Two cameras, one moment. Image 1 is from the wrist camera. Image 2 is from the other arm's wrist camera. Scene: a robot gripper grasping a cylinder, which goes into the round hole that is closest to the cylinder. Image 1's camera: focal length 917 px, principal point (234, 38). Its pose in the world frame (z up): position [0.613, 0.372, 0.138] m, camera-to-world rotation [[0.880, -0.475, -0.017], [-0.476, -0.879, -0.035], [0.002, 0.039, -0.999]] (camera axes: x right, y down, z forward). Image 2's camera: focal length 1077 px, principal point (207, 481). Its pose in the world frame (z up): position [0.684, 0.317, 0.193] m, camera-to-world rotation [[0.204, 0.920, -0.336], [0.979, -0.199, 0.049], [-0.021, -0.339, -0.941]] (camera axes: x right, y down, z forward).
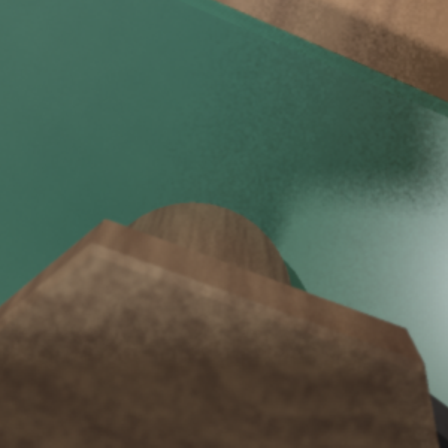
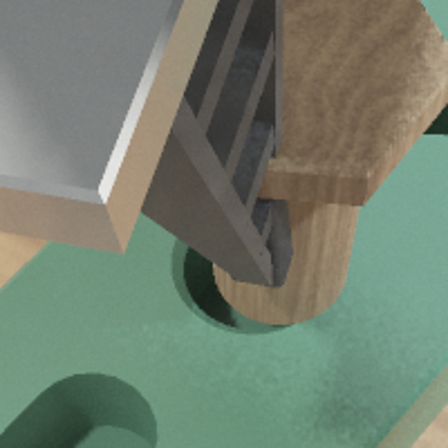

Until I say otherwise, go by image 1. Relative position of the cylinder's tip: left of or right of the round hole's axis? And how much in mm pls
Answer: Left, 1.1 mm

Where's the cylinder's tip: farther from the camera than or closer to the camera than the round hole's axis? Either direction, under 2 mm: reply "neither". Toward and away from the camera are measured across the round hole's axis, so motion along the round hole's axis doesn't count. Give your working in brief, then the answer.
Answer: Image 1: leading end at (192, 301), round hole at (197, 343)
Image 2: leading end at (280, 265), round hole at (251, 262)
Let g be the gap along the axis, d the offset away from image 1's camera, and s the offset to the right in image 1
s ≈ -1.1 mm
In image 1 it looks -4.3 mm out along the axis: 0.35 g + 0.94 d + 0.01 s = -4.3
In image 2 it looks -0.4 mm out along the axis: 0.52 g + 0.3 d - 0.8 s = -0.4
Solving: g = 0.2 mm, d = -4.6 mm
Answer: Closer

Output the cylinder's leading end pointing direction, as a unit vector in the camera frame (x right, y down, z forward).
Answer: [0.00, -0.04, 1.00]

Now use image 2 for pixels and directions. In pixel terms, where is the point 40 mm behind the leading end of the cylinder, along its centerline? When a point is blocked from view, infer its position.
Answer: (292, 103)

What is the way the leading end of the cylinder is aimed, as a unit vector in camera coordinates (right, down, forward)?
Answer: [0.02, 0.34, 0.94]

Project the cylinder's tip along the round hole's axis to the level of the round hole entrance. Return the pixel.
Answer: (280, 266)

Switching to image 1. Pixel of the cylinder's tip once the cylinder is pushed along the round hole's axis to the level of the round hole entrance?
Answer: (192, 301)
